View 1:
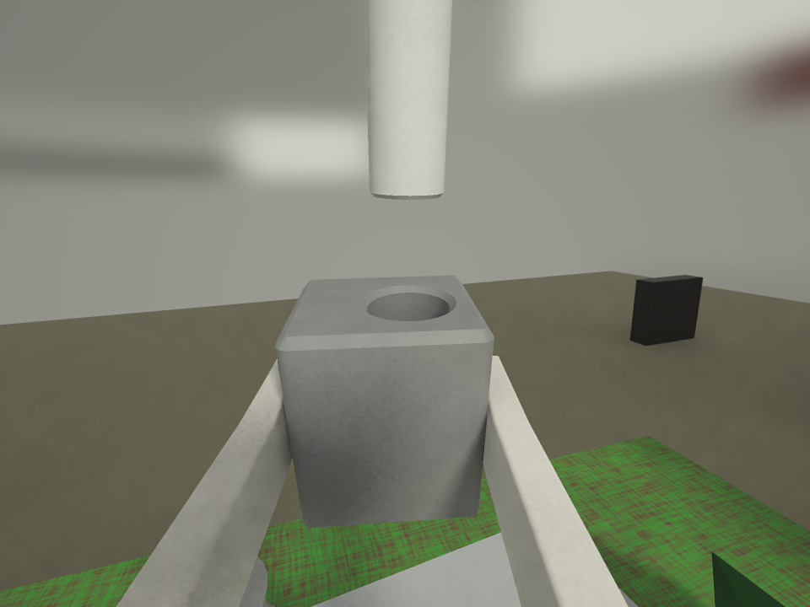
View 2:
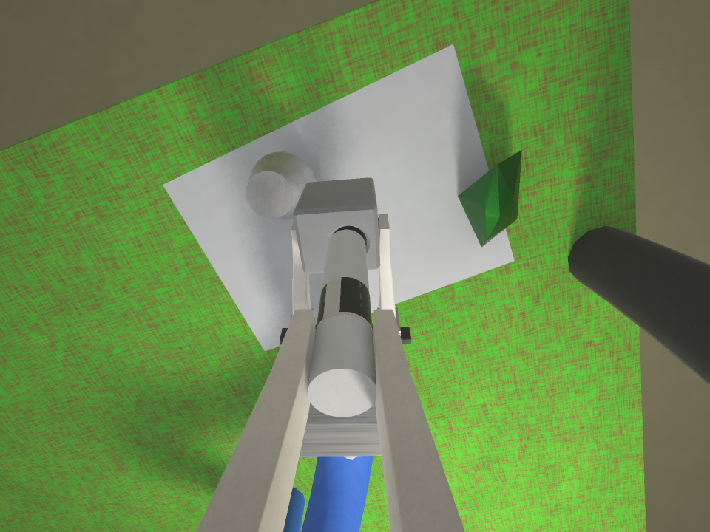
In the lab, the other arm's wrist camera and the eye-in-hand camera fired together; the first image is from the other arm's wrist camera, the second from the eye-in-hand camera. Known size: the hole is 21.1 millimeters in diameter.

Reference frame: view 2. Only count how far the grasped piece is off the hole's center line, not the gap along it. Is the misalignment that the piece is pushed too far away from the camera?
No

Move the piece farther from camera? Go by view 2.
Yes

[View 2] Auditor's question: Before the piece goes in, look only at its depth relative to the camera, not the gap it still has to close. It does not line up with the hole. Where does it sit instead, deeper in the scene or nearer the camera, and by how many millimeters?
Nearer the camera, 10.9 mm

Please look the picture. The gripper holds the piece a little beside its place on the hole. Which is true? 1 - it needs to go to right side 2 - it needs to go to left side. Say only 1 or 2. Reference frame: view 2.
1
